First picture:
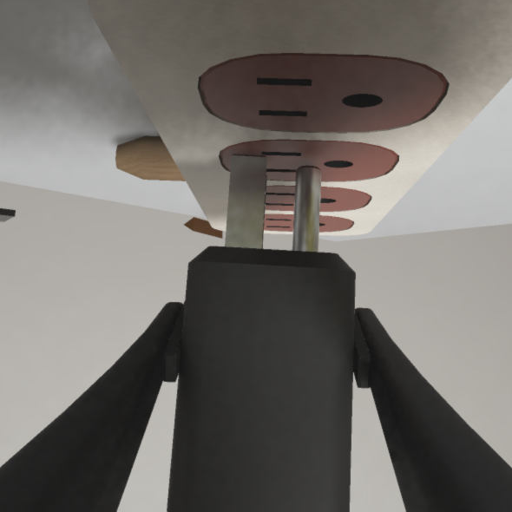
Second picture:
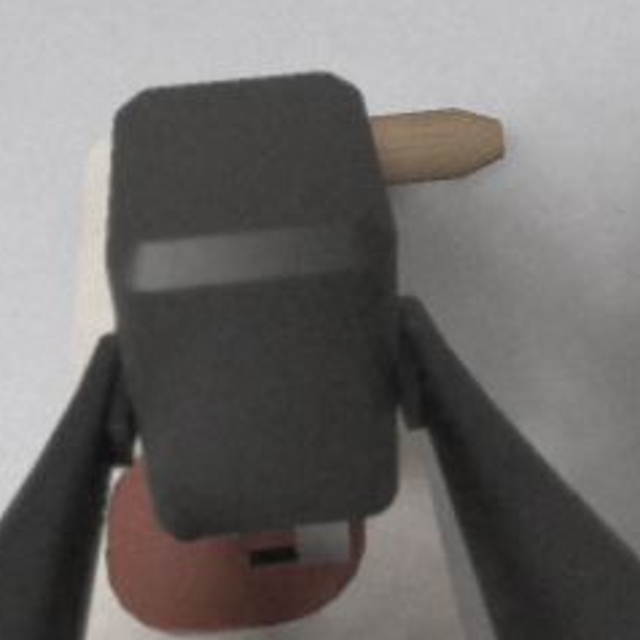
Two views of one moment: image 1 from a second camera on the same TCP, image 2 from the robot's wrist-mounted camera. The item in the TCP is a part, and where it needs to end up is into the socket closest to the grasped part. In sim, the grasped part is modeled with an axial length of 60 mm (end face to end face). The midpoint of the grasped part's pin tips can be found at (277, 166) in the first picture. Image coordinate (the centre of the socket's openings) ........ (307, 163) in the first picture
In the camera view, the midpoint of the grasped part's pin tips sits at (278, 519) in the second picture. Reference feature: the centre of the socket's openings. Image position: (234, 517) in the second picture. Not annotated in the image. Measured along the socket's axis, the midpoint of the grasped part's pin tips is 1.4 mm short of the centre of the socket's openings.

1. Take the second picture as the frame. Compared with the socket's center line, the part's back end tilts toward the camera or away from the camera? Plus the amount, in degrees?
toward, 1 degree
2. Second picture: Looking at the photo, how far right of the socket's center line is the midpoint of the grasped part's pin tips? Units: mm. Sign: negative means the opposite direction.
5.6
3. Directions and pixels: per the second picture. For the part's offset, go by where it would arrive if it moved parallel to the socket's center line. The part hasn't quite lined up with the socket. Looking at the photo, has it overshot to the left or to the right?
It has overshot to the right.
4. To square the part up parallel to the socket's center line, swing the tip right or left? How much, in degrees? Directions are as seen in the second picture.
right, 1 degree
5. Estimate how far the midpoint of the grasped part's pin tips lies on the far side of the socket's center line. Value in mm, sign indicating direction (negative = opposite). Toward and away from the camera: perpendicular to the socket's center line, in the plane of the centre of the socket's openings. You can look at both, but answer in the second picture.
-2.7
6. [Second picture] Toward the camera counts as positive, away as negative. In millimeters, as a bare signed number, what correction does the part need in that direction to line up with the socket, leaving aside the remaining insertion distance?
-2.7
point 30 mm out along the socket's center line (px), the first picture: (304, 323)
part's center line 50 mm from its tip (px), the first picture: (261, 450)
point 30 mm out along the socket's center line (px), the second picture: (206, 355)
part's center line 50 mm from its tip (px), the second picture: (250, 227)
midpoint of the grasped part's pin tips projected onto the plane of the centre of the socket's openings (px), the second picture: (279, 526)
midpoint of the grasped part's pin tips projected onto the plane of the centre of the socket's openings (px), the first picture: (277, 159)
